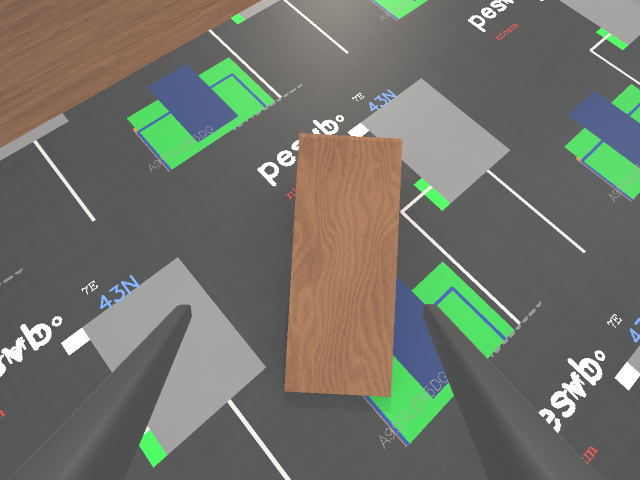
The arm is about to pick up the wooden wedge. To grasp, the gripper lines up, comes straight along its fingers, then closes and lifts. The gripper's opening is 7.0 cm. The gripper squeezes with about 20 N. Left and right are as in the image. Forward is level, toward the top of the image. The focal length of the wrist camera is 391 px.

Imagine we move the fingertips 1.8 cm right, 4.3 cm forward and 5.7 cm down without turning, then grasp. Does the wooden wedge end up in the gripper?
Yes
